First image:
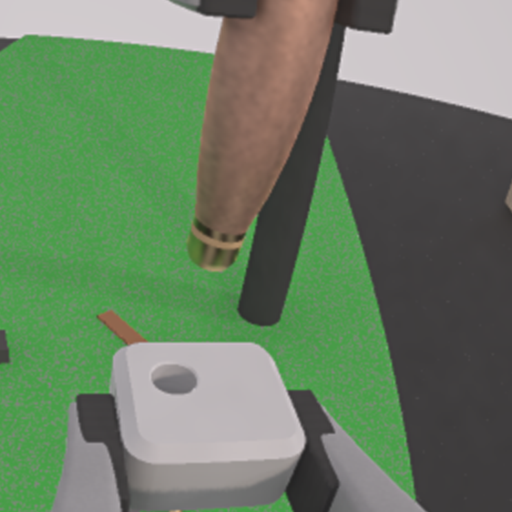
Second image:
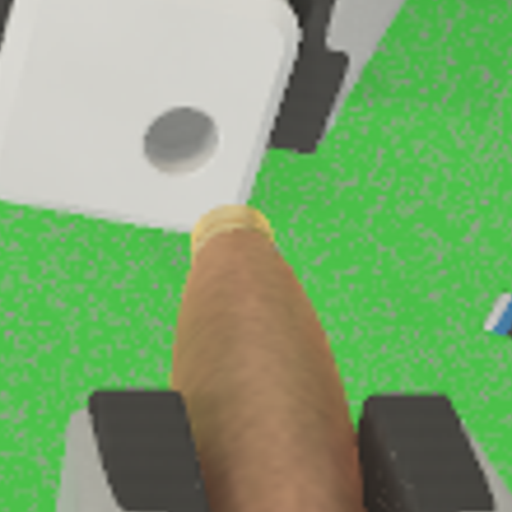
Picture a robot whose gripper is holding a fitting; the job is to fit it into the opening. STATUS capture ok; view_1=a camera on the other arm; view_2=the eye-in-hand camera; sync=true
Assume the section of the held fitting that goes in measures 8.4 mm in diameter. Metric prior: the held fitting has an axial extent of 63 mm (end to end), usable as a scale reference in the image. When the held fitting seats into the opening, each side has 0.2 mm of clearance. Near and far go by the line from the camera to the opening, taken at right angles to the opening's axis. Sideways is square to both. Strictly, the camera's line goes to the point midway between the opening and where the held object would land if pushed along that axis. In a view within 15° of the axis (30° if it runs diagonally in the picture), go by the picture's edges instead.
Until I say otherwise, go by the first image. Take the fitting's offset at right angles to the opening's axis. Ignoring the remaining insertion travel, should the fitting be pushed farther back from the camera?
Yes.

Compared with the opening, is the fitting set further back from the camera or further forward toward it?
Further forward

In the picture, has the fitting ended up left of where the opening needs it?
No

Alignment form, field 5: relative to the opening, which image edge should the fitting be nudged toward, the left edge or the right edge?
Left edge

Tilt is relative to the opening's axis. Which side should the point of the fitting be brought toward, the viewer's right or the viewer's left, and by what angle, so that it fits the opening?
The viewer's right, 7°
